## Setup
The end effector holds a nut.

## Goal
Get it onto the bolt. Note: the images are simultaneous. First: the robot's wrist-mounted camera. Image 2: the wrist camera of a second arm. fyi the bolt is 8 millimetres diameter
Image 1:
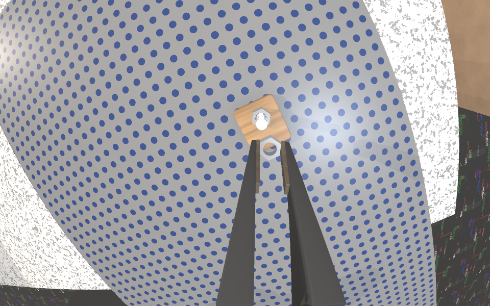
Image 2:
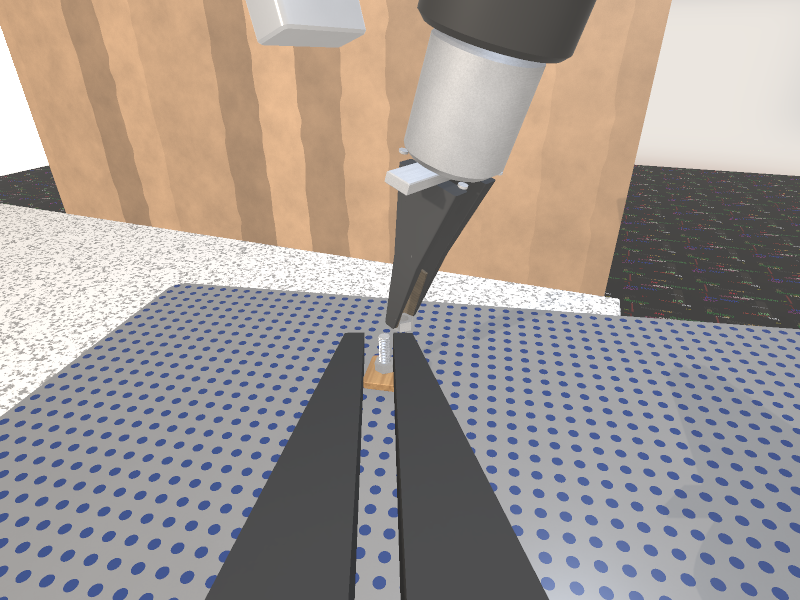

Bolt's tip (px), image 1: [261, 124]
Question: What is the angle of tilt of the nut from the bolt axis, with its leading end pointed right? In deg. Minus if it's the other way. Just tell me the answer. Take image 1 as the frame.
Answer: 0
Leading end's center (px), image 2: [402, 327]
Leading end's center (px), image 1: [269, 145]
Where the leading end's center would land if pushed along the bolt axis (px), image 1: [268, 141]
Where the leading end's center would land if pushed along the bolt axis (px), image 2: [402, 338]
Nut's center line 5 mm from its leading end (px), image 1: [269, 148]
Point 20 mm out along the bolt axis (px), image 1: [262, 131]
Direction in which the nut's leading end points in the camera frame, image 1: [0.04, -0.31, 0.95]
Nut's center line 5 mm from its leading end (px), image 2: [402, 320]
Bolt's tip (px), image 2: [384, 336]
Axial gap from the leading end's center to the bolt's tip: 9 mm
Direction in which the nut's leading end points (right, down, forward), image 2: [0.01, 0.87, 0.48]
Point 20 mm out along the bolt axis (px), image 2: [383, 310]
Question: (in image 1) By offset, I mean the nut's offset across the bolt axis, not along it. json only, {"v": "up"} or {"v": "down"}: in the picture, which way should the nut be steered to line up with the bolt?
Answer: {"v": "up"}
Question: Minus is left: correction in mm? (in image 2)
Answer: -12 mm
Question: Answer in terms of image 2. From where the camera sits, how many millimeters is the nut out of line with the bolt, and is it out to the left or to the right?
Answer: 12 mm, to the right
